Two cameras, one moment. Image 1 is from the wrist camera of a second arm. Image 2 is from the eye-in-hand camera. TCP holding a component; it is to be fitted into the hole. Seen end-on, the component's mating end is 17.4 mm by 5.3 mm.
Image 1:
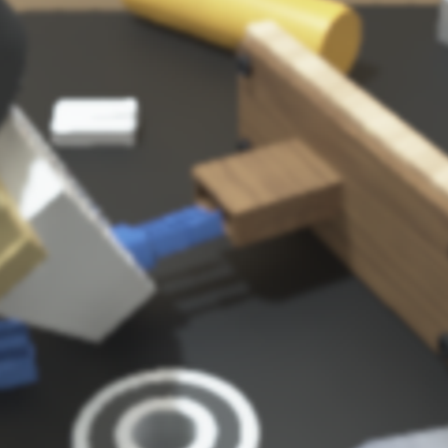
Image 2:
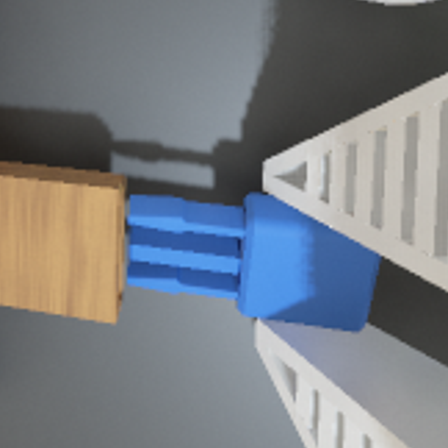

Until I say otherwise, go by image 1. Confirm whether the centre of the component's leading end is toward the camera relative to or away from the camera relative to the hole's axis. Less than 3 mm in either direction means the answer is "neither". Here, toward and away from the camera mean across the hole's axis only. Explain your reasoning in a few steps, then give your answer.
Image 1: tip at (210, 220), hole at (213, 207)
Image 2: tip at (128, 239), hole at (121, 247)
Let g be the gap along the axis, d the offset away from image 1's camera, and s the offset downward in image 1
s ≈ 2.7 mm
In image 1 it looks 1.4 mm out along the axis: 0.93 g + 0.36 d = 1.4
In image 2 it looks -1.3 mm across the axis (down is positive): 0.56 d - 0.83 s = -1.3
Solving: g = 0.9 mm, d = 1.7 mm
Answer: neither
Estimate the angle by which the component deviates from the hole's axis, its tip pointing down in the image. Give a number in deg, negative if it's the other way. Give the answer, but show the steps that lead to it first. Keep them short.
Tip at (210, 220)
20 mm back along its center line: (133, 247)
If it were straight, that would be at (133, 243)
The difference has a component of 4.0 px down in the image
At about 4.36 px/mm, that's 4.0 / 4.36 = 0.9 mm
Its rear end leans asin(0.9 / 20) = 3° that way, so its tip points up in the image
Answer: -3
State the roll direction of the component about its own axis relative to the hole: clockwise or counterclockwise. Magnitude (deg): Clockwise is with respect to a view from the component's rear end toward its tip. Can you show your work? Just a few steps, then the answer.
Across its tip, its midline runs from (207, 209) to (213, 230)
Matched to the hole, that would run from (209, 210) to (211, 229)
So it's rolled about 27° counterclockwise
Answer: Counterclockwise, 27 deg
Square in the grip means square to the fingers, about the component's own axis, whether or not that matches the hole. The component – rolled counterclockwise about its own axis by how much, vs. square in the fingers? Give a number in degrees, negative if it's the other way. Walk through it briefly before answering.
Across its tip, its midline runs from (207, 209) to (213, 230)
Square in the fingers, that would run from (209, 210) to (211, 229)
So it's rolled about 27° counterclockwise
Answer: 27
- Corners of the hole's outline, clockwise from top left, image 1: (194, 175), (231, 215), (231, 239), (195, 199)
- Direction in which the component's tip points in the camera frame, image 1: [0.88, -0.35, 0.32]
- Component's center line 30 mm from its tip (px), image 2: (320, 264)
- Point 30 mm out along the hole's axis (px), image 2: (318, 273)
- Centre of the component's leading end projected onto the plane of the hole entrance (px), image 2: (123, 239)
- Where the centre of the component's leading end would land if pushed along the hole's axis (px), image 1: (213, 219)
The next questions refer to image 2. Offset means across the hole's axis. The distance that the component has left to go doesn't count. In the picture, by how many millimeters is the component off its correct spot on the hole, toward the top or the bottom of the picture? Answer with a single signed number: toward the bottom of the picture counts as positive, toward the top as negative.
-1.3 mm
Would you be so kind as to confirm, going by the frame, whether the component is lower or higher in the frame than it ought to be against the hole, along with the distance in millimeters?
Higher, 1.3 mm
